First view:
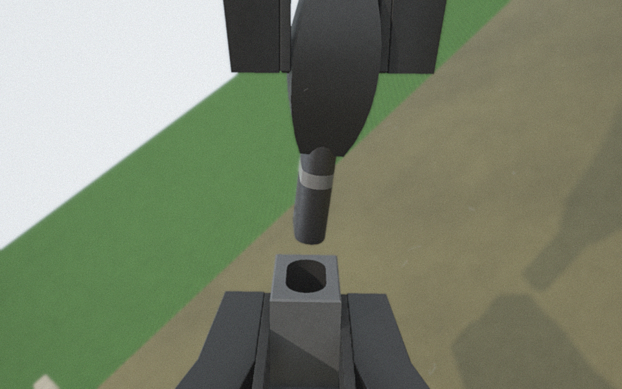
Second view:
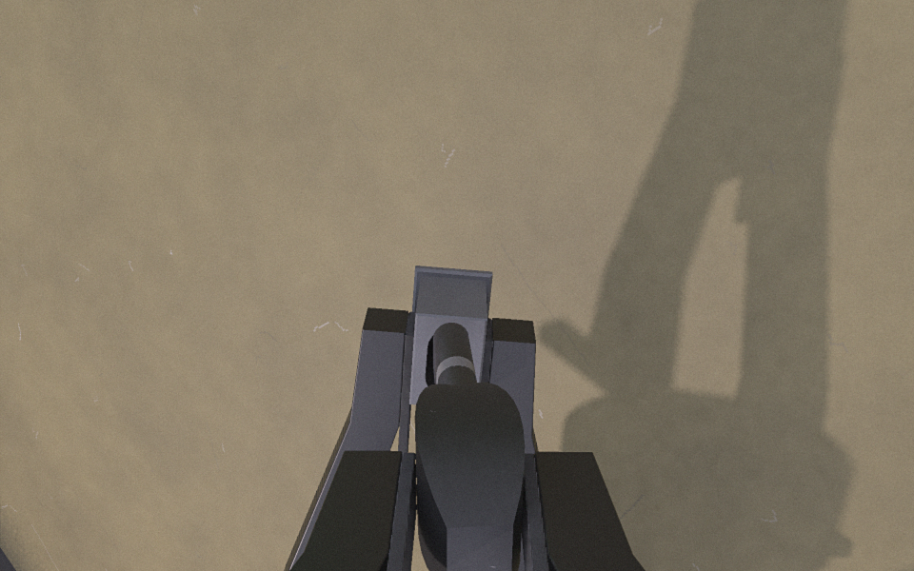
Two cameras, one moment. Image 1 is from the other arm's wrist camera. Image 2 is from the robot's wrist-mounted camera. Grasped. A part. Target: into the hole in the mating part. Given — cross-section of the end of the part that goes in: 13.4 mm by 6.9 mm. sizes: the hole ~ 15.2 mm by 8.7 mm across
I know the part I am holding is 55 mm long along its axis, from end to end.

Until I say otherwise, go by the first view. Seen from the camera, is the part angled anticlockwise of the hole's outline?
Yes
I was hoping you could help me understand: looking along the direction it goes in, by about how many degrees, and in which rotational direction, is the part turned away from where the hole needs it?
5° counterclockwise
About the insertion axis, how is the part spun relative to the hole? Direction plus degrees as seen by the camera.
CCW 5°
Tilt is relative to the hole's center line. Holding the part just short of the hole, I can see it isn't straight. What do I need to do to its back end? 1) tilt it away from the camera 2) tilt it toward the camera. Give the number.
1
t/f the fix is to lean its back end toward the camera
false
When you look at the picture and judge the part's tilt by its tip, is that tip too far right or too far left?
The tip is too far left.
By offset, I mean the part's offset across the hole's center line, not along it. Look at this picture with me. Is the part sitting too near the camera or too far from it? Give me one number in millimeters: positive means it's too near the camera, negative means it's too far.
-6.6 mm
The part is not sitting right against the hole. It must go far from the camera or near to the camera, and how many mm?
Near to the camera, by 6.6 mm.
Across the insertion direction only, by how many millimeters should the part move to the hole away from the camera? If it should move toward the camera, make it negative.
-6.6 mm
